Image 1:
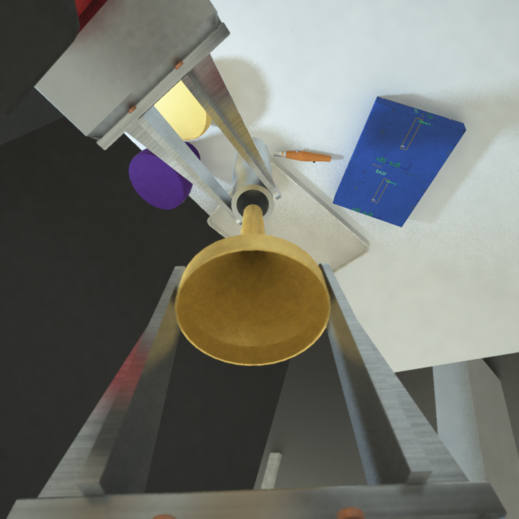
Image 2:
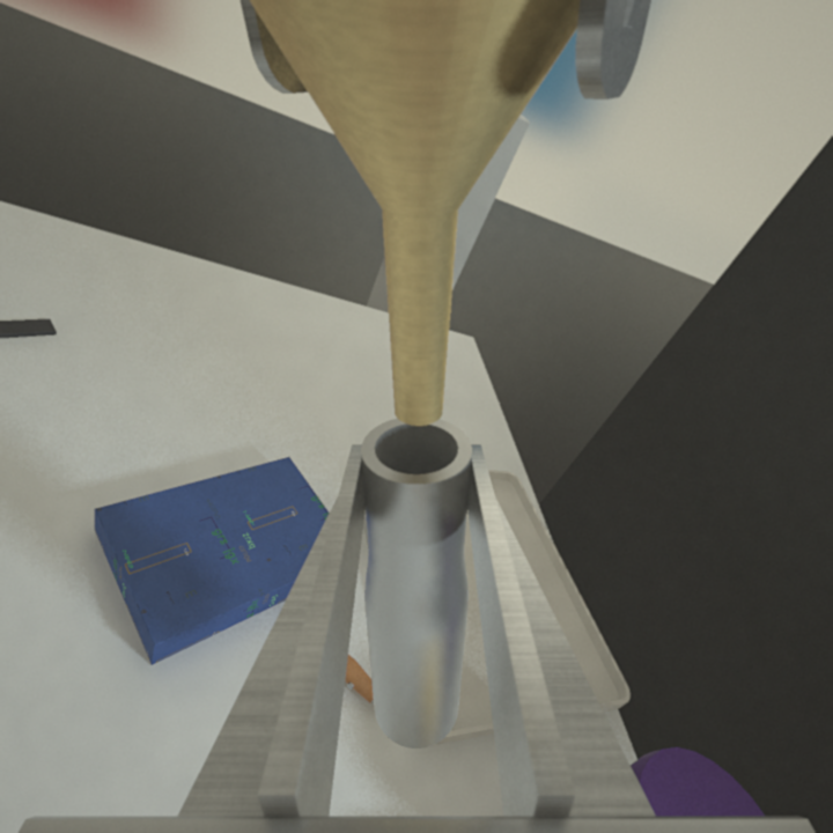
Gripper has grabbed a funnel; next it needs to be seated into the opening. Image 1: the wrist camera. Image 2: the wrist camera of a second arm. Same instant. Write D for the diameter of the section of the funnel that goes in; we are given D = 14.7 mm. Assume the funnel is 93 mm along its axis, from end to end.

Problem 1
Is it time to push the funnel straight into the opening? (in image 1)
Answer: Yes. It's lined up and straight, so guide it straight in.
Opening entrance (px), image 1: (252, 205)
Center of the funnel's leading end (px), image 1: (252, 213)
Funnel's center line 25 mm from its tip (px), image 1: (252, 231)
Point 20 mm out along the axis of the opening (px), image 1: (252, 218)
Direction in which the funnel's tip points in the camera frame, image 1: [-0.02, -0.54, 0.84]
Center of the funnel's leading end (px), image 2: (418, 411)
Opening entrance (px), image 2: (416, 447)
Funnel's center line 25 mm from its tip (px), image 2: (419, 315)
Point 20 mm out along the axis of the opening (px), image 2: (416, 378)
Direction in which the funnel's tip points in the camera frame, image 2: [0.00, 0.83, 0.56]
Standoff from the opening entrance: 10 mm
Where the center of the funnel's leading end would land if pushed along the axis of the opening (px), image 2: (418, 445)
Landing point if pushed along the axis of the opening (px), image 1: (252, 206)
